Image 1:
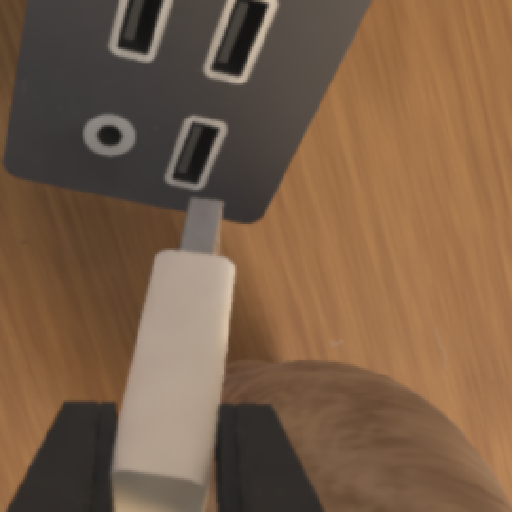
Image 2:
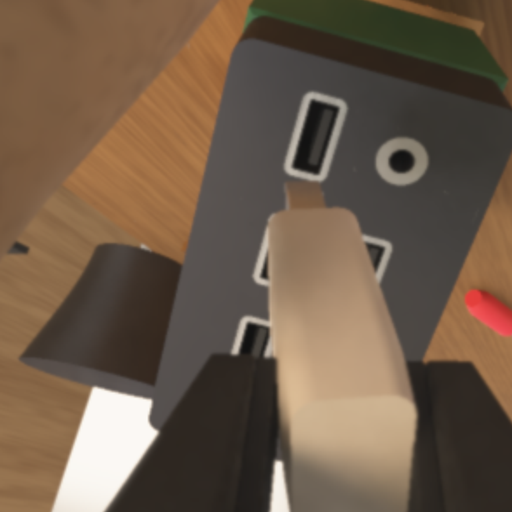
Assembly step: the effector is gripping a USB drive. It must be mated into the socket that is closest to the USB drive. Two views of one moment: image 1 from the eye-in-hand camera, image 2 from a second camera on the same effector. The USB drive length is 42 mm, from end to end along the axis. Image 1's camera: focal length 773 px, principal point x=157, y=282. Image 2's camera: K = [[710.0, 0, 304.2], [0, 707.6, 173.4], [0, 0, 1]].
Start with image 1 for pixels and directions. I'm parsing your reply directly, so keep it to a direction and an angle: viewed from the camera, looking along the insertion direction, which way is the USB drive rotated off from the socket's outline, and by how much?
counterclockwise 15°

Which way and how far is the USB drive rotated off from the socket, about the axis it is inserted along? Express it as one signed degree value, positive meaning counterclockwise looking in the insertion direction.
+15°

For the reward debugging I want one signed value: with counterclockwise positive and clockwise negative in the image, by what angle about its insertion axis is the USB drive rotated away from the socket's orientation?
15°

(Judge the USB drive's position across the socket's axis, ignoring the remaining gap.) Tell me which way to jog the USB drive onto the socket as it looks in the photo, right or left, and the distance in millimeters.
Left, 1.0 millimeters

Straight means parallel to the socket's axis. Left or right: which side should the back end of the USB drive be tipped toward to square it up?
Right

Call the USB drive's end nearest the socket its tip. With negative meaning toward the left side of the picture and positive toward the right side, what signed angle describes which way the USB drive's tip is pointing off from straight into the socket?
+9°

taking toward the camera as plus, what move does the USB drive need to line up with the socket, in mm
-3.4 mm

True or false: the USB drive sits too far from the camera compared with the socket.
False

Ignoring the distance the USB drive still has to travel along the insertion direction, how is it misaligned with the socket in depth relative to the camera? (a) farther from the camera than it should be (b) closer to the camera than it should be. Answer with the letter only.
b
